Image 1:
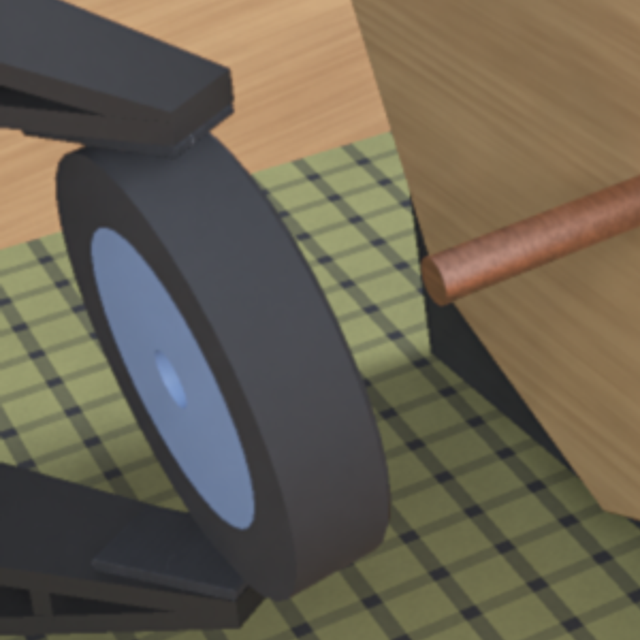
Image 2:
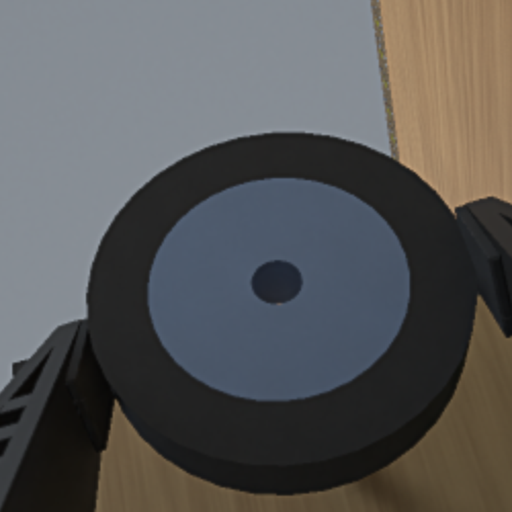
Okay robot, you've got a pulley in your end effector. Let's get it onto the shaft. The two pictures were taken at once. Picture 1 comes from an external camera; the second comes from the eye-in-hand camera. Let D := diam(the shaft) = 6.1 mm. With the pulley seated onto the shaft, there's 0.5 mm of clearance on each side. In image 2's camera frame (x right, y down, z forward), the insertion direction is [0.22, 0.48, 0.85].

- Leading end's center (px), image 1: (267, 331)
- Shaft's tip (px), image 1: (433, 281)
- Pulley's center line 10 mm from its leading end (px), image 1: (185, 372)
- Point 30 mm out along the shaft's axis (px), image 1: (198, 373)
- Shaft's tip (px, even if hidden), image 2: (336, 403)
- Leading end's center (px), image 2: (281, 323)
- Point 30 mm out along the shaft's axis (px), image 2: (314, 318)
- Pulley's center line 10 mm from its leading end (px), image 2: (277, 288)
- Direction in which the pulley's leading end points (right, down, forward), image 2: [0.12, 0.51, 0.85]
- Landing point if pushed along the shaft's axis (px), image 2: (302, 386)
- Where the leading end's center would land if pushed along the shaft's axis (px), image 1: (448, 260)
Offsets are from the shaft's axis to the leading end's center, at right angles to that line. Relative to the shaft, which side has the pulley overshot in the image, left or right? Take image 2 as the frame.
Left
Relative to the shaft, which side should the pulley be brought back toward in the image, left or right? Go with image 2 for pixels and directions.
Right
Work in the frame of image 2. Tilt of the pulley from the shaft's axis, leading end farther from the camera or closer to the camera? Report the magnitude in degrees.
0°
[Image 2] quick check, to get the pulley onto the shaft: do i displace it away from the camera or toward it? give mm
toward the camera, 5 mm
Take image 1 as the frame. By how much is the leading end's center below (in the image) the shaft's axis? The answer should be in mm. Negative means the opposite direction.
-2
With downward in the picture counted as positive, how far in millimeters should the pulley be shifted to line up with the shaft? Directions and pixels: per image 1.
+2 mm
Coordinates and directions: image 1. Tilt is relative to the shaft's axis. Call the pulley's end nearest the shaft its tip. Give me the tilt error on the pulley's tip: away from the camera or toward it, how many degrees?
Toward the camera, 3°
